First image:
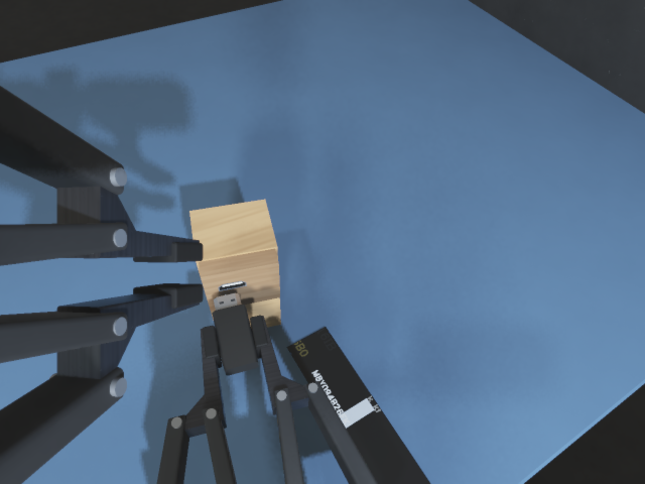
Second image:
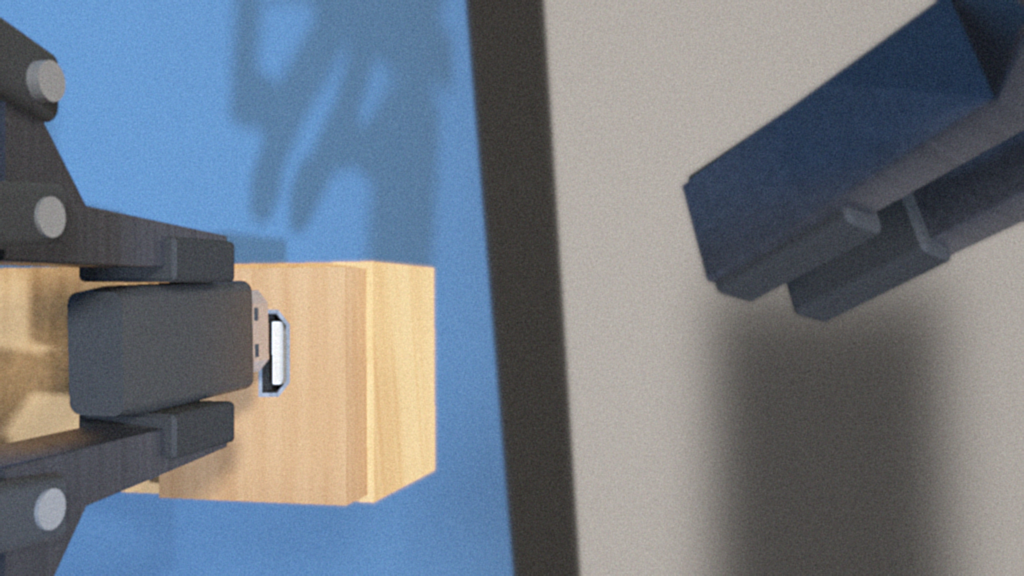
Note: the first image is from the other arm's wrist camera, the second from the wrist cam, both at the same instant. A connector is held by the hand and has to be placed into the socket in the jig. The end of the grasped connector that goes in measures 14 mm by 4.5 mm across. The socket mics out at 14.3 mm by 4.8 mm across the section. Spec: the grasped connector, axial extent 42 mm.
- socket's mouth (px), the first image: [232, 285]
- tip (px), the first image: [226, 296]
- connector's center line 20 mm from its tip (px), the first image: [233, 329]
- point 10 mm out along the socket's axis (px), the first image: [235, 300]
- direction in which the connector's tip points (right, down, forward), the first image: [-0.30, -0.79, 0.53]
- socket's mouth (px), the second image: [274, 353]
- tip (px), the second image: [257, 330]
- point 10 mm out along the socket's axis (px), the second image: [246, 356]
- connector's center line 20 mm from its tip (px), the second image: [191, 339]
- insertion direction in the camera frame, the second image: [0.23, 0.01, 0.97]
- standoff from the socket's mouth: 6.5 mm
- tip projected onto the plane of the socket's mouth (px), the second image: [274, 329]
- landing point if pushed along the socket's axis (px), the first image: [224, 287]

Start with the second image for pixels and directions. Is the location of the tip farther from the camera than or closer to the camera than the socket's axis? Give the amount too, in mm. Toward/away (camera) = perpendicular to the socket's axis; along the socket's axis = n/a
0.5 mm closer

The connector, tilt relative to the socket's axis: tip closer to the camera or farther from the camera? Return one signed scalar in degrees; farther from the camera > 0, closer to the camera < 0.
-2

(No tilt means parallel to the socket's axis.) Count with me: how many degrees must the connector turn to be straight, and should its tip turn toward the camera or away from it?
2 degrees, away from the camera.
